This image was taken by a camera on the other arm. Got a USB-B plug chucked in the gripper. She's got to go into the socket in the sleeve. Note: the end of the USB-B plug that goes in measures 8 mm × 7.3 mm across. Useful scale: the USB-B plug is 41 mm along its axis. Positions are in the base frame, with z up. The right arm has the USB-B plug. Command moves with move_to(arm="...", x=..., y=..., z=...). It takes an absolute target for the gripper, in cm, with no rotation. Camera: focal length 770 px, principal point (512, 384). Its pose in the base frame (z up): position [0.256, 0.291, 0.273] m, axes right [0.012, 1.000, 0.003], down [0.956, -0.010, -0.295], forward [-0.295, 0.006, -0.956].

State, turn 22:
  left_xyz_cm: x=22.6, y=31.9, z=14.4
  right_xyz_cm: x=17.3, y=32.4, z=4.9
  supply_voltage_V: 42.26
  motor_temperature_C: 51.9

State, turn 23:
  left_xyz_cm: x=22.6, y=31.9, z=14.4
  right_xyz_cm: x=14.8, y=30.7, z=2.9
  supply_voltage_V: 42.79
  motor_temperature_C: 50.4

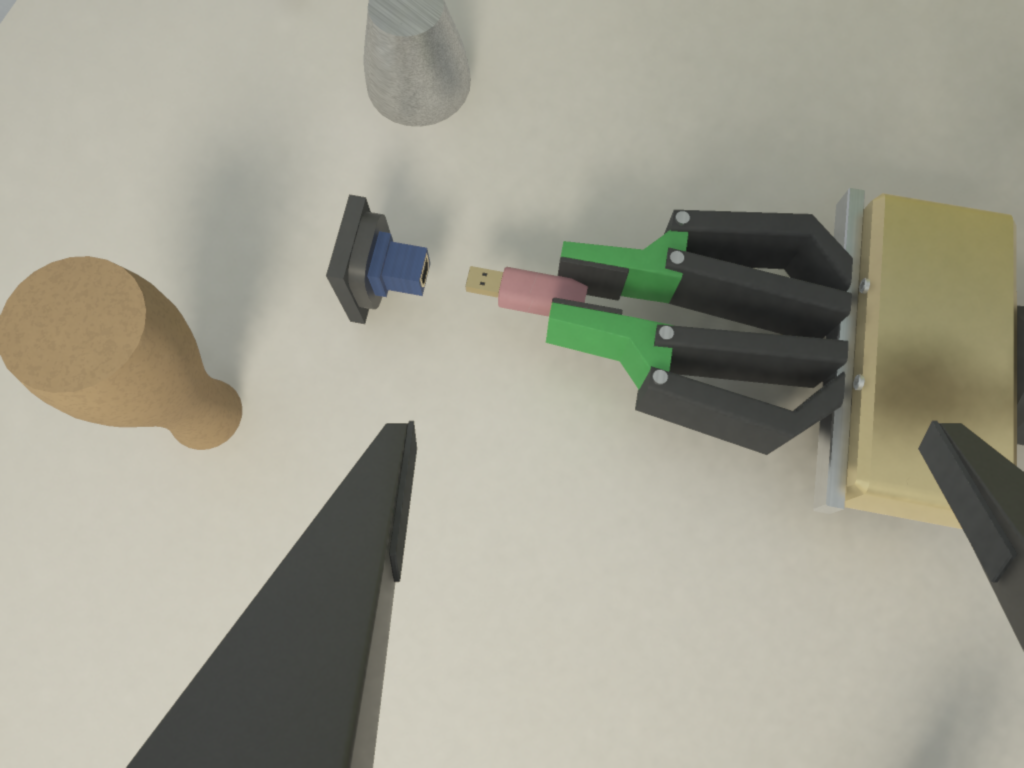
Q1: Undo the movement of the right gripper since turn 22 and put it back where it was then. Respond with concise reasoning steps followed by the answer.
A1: Now at x=14.8, y=30.7, z=2.9
Move by x=2.5, y=1.7, z=2.0
x: 14.8 + 2.5 = 17.3
y: 30.7 + 1.7 = 32.4
z: 2.9 + 2.0 = 4.9
Answer: move_to(arm="right", x=17.3, y=32.4, z=4.9)
